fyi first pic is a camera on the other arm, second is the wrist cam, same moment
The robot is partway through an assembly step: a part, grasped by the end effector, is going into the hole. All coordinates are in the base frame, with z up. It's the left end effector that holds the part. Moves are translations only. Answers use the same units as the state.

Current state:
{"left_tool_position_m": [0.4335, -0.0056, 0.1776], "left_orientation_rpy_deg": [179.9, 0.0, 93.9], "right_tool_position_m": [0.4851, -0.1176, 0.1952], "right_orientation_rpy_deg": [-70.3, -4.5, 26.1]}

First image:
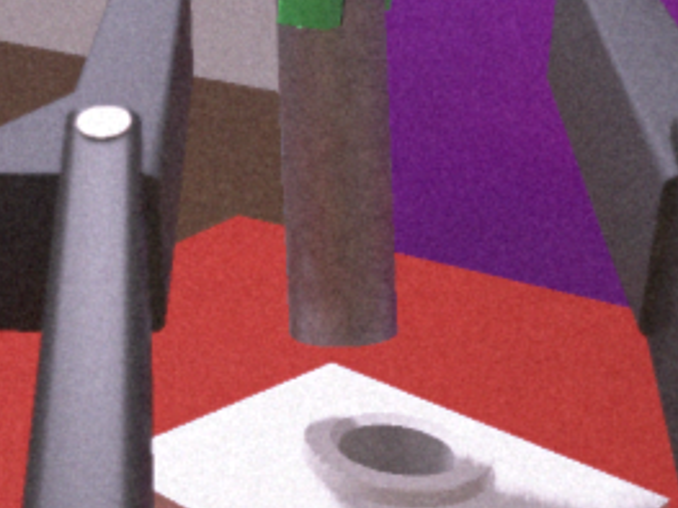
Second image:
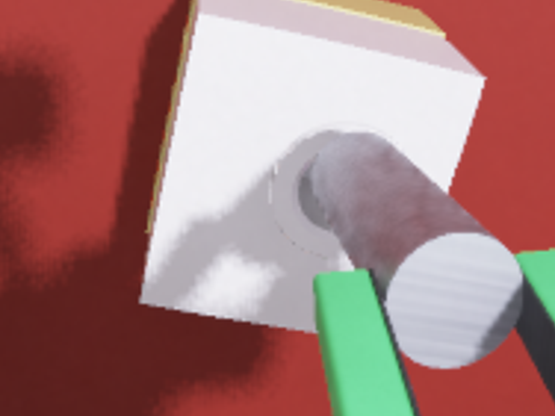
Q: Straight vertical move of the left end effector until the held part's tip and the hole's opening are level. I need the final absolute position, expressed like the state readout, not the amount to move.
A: [0.4335, -0.0056, 0.1561]
